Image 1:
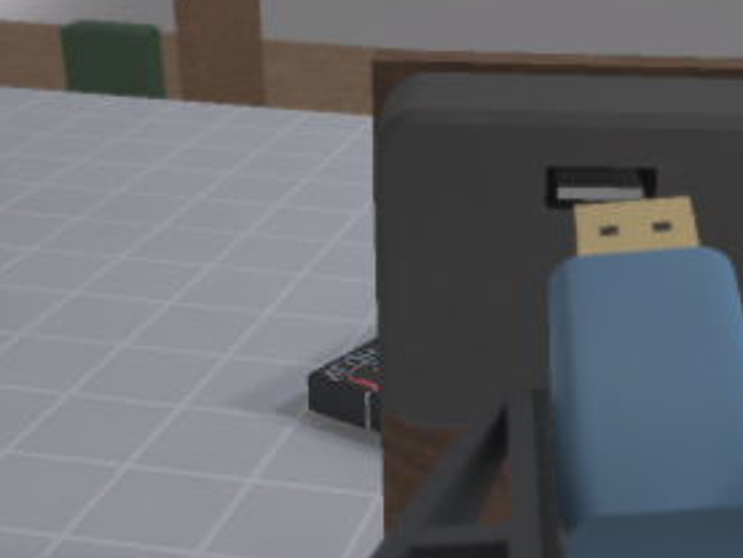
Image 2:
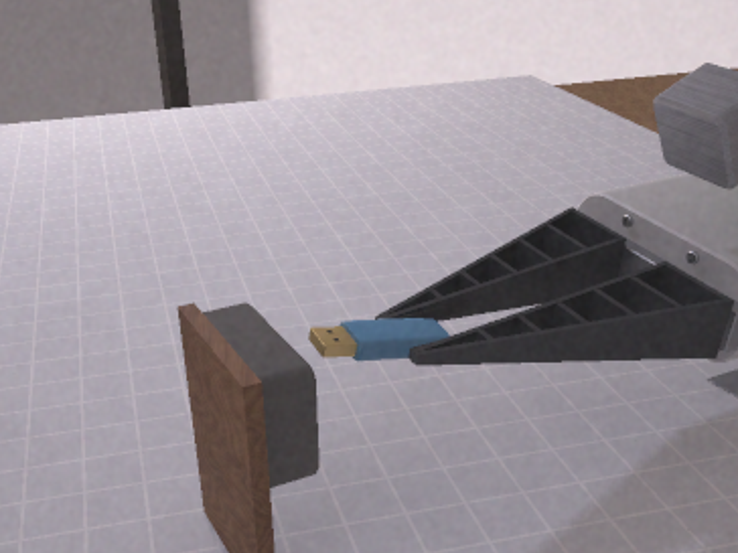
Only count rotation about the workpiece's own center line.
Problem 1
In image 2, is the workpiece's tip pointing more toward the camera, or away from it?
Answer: toward

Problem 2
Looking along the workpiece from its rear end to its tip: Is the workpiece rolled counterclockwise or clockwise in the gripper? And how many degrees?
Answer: counterclockwise, 2 deg

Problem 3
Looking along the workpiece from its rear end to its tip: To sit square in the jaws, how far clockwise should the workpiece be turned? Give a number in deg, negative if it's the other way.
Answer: 2

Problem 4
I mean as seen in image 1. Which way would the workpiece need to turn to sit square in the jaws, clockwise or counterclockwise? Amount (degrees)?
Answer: clockwise, 2 deg

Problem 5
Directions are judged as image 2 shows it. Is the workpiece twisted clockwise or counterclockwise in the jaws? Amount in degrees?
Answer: clockwise, 2 deg
